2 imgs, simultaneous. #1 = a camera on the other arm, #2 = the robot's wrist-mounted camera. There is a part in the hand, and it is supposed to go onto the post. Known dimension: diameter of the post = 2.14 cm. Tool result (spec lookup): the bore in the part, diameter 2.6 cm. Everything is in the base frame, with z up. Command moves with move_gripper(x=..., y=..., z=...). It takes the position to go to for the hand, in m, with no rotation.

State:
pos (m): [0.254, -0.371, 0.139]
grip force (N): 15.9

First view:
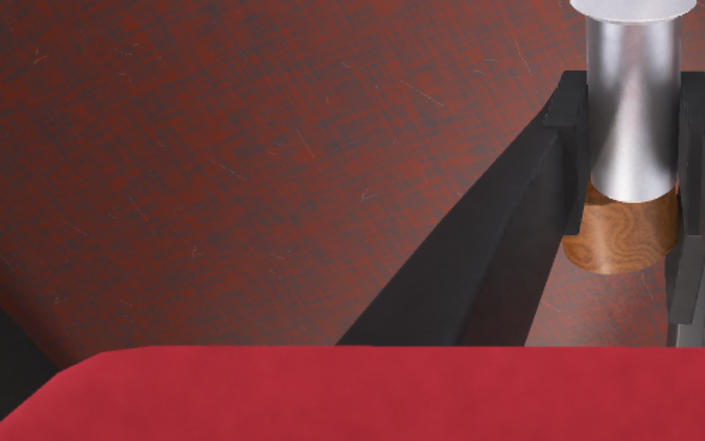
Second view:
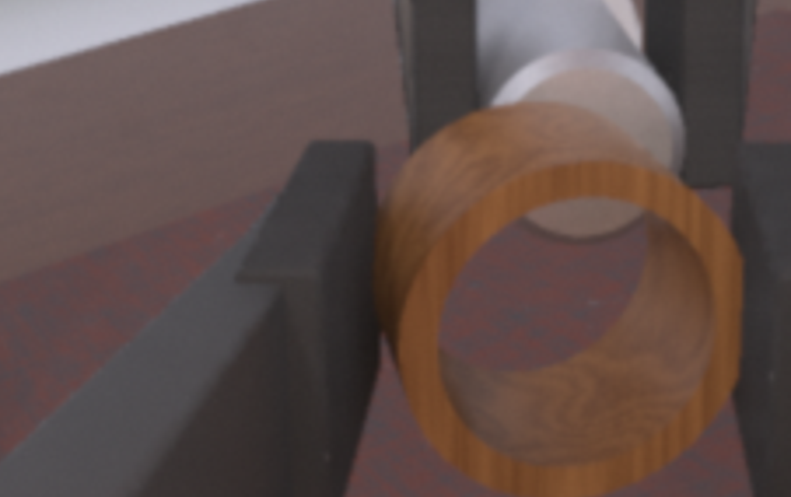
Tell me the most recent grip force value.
15.9 N
